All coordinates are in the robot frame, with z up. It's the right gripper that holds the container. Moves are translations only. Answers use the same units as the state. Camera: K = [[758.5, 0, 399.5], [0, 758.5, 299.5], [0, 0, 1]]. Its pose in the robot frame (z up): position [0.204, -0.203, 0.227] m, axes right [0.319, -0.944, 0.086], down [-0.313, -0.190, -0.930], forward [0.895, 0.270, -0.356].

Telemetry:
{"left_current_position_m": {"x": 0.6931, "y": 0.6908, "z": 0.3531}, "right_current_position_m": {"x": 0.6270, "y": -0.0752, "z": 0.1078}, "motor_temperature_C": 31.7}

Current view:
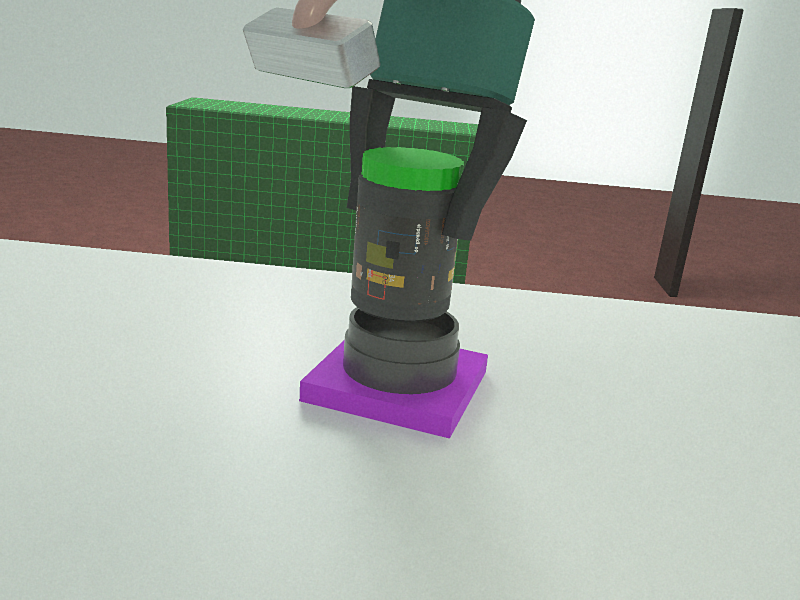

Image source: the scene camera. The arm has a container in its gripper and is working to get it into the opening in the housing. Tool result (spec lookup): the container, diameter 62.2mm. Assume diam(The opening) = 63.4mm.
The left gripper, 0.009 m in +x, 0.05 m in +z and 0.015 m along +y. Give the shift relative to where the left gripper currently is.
{"x": 0.0090, "y": 0.0150, "z": 0.0500}
